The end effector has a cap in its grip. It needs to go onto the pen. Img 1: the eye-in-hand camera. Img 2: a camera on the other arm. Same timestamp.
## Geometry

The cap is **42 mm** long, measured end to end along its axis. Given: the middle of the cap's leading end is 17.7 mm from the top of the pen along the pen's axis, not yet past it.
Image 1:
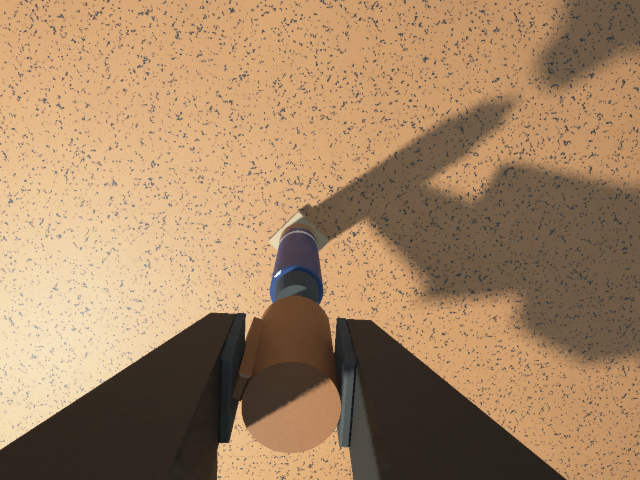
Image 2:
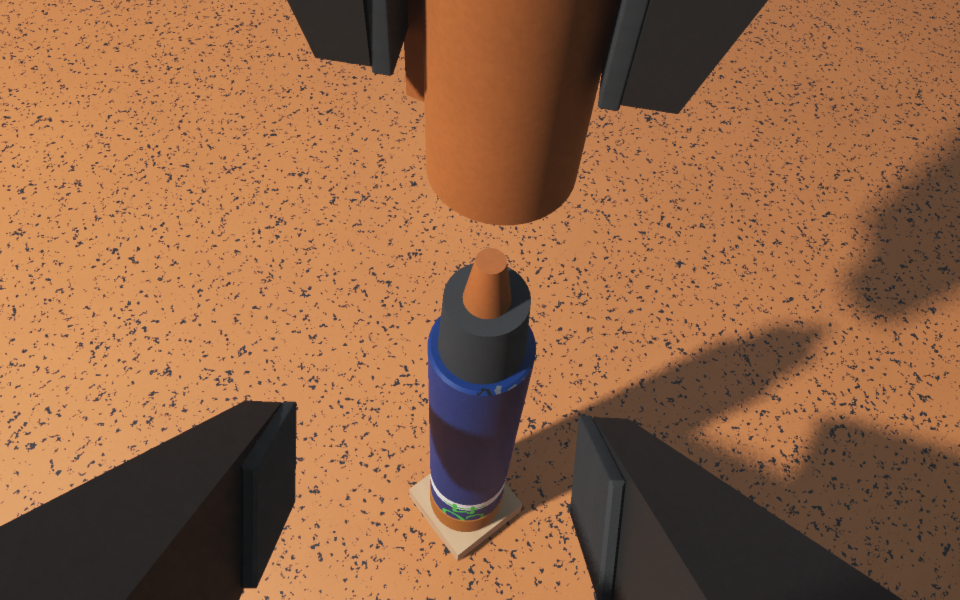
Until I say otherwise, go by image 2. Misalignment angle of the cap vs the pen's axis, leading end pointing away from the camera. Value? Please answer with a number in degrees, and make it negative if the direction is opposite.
0
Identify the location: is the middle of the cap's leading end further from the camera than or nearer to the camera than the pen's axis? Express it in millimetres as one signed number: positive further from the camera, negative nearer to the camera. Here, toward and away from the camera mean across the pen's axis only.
2.5
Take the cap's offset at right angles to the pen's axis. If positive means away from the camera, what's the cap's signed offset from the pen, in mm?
+2.5 mm
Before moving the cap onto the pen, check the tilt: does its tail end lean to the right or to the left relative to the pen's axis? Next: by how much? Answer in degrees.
0°
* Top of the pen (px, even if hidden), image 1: (295, 316)
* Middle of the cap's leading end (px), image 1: (294, 329)
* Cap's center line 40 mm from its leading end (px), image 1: (291, 403)
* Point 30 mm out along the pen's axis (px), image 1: (294, 357)
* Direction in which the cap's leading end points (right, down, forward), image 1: [-0.03, -0.20, 0.98]
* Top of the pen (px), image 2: (491, 261)
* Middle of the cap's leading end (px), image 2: (501, 166)
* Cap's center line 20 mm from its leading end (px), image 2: (514, 38)
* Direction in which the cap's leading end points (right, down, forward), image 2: [-0.05, 0.52, 0.85]
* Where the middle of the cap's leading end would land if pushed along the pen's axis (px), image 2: (492, 247)
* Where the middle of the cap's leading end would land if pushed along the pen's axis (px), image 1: (295, 308)
